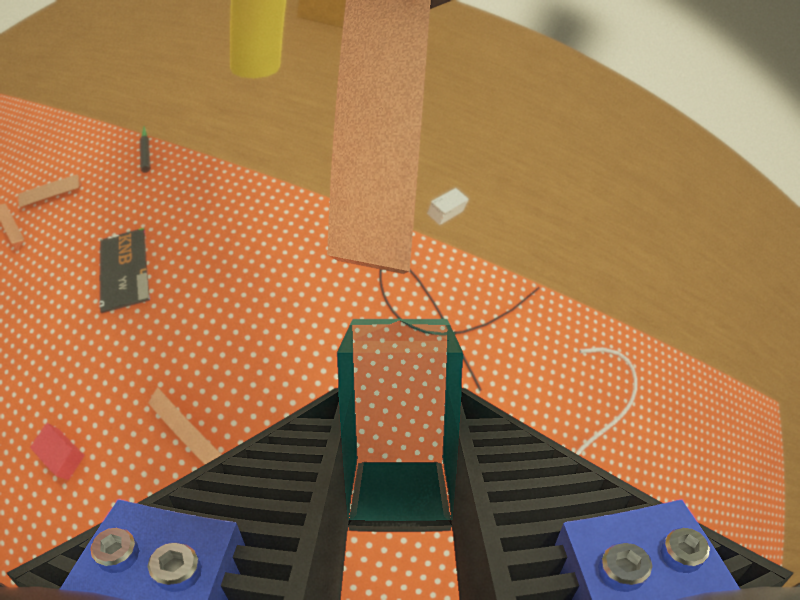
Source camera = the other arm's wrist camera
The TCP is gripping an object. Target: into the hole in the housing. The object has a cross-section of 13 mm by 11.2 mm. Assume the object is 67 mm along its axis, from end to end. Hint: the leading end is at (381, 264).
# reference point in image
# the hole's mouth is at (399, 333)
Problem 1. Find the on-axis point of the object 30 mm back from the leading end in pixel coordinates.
(398, 43)
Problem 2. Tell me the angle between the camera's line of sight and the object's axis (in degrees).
78.6 degrees
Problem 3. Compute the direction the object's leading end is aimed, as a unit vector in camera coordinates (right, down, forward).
[-0.07, 0.96, 0.28]
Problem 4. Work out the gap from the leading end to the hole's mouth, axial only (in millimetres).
13.2 mm
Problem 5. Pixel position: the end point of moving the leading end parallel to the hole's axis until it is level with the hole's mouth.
(382, 358)
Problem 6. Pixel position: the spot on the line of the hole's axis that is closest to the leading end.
(399, 255)
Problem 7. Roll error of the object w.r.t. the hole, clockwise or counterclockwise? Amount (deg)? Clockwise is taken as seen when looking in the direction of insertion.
clockwise, 31.3 degrees
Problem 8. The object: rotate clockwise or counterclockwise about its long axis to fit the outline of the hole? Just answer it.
counterclockwise
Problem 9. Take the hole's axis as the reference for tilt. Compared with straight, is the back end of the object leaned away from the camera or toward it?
Toward the camera
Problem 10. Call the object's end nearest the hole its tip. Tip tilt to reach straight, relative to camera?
5.2° toward the camera.
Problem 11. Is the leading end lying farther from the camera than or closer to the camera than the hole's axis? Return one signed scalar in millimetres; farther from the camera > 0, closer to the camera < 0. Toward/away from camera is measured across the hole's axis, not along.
-13.0
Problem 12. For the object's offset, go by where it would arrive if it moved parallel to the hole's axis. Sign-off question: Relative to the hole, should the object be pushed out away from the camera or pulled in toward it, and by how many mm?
Out away from the camera, 13.0 mm
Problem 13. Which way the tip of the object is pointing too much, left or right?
It points too much to the left.
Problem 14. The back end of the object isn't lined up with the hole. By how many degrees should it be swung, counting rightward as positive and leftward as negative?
-4.1°
